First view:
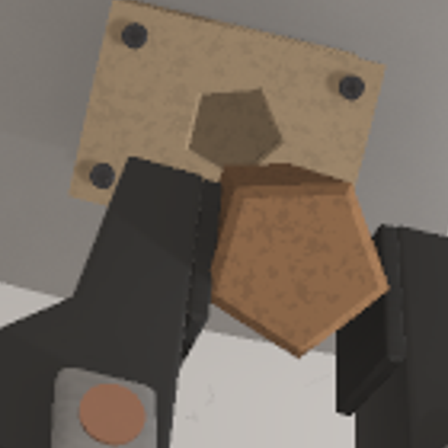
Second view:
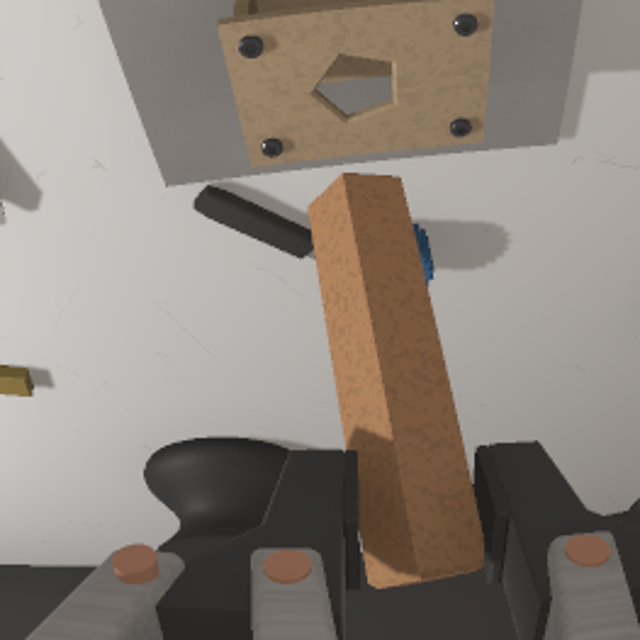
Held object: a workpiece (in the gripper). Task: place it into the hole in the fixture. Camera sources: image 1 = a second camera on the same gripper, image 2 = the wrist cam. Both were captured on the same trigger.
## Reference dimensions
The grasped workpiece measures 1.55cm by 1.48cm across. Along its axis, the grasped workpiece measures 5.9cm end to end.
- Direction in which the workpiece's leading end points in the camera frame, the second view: [-0.15, -0.87, 0.48]
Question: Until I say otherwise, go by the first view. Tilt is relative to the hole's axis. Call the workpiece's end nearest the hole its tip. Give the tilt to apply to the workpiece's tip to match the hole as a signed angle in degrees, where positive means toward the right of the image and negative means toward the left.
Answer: -2°
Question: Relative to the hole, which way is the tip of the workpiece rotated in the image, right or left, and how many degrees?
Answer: Right, 2 degrees
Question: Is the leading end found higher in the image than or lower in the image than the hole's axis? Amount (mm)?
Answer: Lower, 6.1 mm
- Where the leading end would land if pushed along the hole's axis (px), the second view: [340, 68]
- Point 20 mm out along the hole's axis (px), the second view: [368, 156]
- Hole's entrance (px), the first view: [232, 131]
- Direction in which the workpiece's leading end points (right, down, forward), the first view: [-0.06, 0.14, 0.99]
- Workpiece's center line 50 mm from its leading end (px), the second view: [419, 511]
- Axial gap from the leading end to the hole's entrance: 34.6 mm
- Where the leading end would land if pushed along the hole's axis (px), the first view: [241, 163]
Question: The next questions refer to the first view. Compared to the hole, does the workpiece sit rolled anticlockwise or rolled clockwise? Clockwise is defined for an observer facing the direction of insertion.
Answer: Clockwise
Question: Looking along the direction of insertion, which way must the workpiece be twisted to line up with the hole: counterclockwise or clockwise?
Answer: counterclockwise
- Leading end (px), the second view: [357, 195]
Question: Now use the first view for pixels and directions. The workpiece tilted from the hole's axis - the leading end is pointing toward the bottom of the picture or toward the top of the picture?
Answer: Down
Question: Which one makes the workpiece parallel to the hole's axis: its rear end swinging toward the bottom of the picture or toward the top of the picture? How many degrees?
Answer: Down, 9 degrees
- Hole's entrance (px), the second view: [358, 88]
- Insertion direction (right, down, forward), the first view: [-0.09, -0.02, 1.00]
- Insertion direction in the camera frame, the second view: [-0.08, -0.79, 0.60]
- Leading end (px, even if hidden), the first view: [257, 208]
